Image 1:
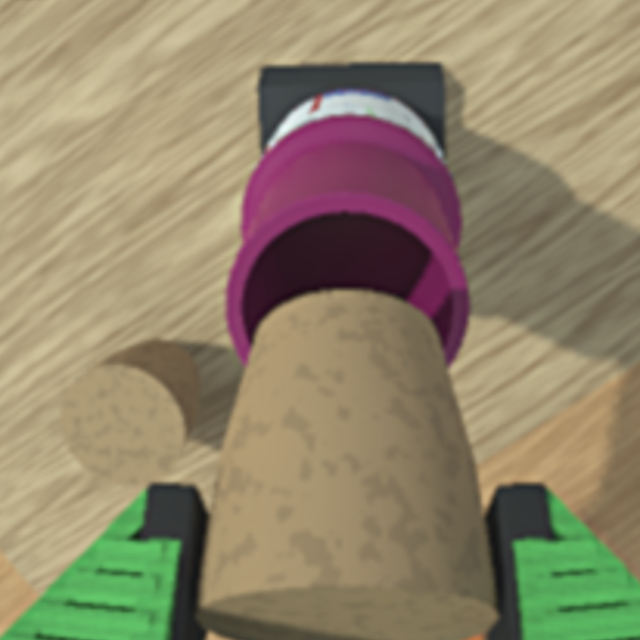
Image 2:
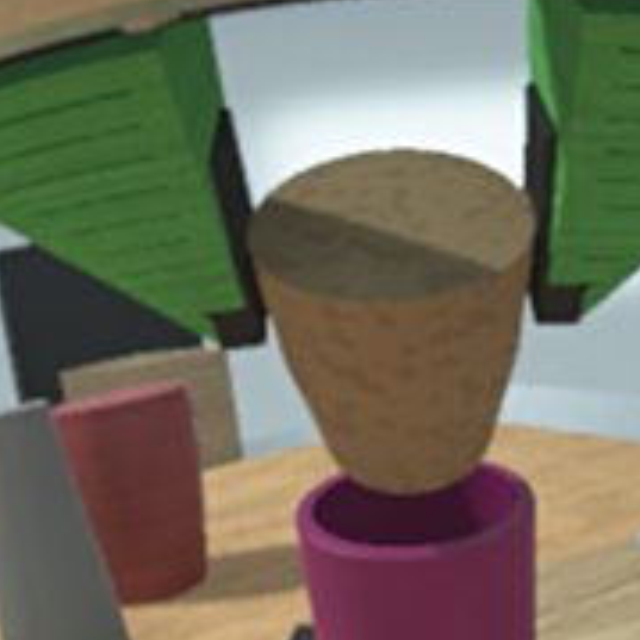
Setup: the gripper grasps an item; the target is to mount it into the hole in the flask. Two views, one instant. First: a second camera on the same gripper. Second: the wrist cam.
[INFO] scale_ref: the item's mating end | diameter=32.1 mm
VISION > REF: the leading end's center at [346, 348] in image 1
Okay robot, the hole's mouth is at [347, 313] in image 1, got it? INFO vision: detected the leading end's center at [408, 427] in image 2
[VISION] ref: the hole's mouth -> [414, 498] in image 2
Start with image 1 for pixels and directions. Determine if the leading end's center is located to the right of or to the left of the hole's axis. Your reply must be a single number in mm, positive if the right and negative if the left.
0.2
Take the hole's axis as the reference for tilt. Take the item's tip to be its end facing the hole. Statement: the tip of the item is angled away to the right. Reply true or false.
false
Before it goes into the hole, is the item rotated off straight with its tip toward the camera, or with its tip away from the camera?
It's rotated with its tip toward the camera.
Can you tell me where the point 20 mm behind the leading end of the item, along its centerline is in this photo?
[346, 479]
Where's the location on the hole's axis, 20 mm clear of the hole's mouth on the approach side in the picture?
[344, 375]
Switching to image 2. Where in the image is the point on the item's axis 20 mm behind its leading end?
[400, 330]
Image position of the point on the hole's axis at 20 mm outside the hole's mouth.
[402, 378]
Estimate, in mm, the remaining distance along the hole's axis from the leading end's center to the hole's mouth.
12.2 mm
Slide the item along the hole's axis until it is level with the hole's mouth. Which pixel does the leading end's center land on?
[415, 499]
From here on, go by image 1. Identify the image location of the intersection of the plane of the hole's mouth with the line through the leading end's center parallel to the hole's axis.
[348, 313]
